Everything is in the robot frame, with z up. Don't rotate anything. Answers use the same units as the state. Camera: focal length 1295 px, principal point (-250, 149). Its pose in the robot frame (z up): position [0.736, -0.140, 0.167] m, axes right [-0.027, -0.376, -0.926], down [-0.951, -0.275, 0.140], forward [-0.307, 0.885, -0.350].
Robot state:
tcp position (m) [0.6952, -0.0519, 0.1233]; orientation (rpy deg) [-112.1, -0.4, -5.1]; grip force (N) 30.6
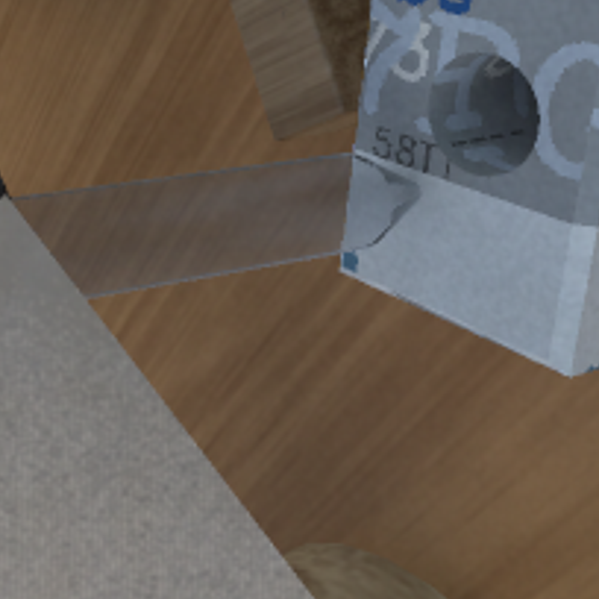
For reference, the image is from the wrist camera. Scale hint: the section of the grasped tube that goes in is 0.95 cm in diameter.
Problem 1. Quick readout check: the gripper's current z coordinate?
0.1233 m
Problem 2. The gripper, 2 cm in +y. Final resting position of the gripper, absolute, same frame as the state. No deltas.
[0.6952, -0.0319, 0.1233]
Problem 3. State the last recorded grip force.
30.6 N
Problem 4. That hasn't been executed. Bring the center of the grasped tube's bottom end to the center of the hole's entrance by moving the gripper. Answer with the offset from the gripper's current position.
[0.0097, -0.0063, -0.0003]
